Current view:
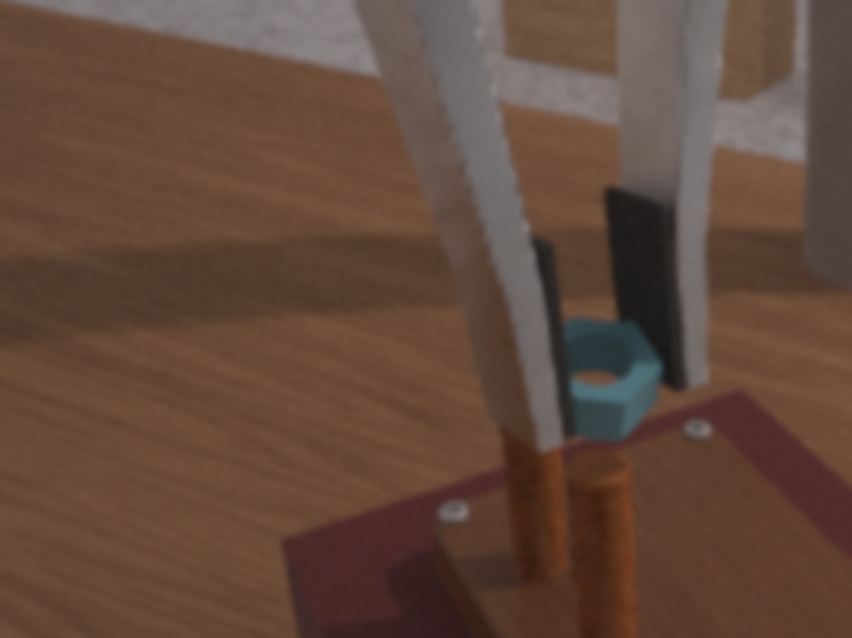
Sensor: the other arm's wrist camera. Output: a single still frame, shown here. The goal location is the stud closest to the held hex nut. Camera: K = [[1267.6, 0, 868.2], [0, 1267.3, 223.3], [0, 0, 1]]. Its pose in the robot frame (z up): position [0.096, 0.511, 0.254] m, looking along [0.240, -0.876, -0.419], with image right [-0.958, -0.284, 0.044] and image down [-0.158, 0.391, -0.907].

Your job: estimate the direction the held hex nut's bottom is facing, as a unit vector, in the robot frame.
[0.23, -0.18, -0.96]
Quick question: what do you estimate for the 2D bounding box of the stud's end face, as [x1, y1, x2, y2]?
[565, 447, 629, 484]
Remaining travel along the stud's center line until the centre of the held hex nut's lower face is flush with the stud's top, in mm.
15 mm
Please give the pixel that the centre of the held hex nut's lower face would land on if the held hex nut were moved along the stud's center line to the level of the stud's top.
(597, 465)
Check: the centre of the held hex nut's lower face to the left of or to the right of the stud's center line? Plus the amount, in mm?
0 mm
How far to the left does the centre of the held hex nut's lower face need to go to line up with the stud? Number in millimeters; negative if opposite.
0
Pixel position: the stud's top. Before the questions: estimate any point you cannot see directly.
(598, 465)
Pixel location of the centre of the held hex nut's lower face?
(593, 398)
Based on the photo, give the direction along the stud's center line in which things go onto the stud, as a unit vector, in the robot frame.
[0.00, 0.00, -1.00]
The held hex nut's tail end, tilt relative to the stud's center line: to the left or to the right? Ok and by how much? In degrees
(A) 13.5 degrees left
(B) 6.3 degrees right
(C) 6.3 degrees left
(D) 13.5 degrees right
B
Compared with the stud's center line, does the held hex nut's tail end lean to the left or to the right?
right
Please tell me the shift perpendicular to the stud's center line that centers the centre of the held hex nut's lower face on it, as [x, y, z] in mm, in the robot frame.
[-0.1, -0.1, 0.0]
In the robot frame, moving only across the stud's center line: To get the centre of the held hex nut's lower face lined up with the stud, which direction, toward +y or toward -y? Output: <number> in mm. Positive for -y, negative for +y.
0
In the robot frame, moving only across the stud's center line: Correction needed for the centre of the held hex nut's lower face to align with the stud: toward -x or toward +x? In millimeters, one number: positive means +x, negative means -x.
0
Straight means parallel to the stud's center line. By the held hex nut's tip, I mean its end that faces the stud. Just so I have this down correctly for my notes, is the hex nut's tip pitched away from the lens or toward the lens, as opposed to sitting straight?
Away
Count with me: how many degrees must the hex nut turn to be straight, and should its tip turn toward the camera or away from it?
15.8 degrees, toward the camera.
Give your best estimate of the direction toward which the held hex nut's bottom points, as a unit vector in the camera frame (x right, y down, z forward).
[-0.21, 0.76, 0.62]
